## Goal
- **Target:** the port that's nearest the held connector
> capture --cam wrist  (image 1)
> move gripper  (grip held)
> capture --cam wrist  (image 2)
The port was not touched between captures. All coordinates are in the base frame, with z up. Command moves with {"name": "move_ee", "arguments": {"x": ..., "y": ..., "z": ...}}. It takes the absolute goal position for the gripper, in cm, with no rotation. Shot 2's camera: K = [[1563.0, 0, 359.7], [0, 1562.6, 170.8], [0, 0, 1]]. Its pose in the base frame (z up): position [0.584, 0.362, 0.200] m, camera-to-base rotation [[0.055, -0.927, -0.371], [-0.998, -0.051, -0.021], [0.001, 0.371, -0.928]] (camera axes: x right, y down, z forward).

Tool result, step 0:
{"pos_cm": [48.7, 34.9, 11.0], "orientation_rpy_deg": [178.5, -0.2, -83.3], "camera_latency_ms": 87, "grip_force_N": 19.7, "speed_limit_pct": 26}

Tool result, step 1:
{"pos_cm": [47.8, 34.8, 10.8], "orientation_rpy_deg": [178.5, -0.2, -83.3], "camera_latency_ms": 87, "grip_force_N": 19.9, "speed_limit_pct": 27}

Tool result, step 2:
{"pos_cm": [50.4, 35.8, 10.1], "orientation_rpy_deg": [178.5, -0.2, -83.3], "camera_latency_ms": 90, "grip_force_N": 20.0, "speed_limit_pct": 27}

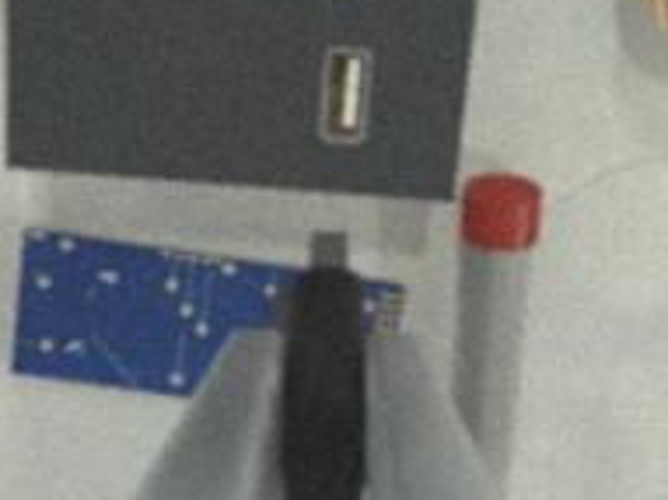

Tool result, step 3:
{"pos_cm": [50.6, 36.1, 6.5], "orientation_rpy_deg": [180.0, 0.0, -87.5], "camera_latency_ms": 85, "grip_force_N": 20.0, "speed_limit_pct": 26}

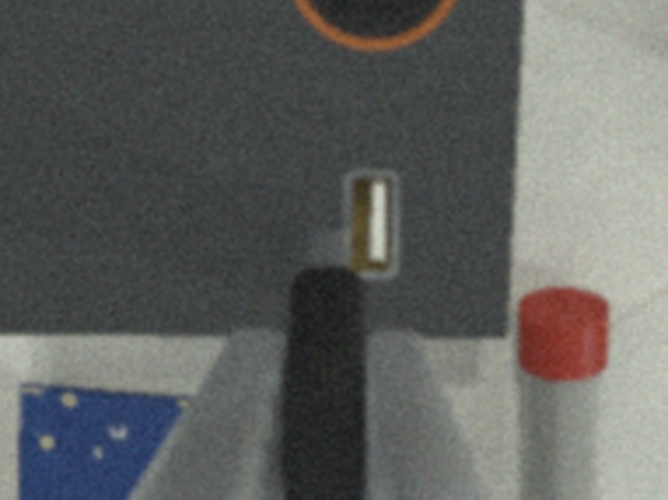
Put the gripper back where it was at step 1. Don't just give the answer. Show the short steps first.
Now at [50.6, 36.1, 6.5]
Move by [-2.8, -1.3, 4.3]
x: 50.6 - 2.8 = 47.8
y: 36.1 - 1.3 = 34.8
z: 6.5 + 4.3 = 10.8
So: {"name": "move_ee", "arguments": {"x": 47.8, "y": 34.8, "z": 10.8}}

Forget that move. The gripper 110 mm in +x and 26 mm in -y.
{"name": "move_ee", "arguments": {"x": 61.6, "y": 33.5, "z": 6.5}}

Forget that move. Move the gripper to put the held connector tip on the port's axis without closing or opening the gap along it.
{"name": "move_ee", "arguments": {"x": 51.1, "y": 35.6, "z": 6.5}}

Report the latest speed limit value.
26%
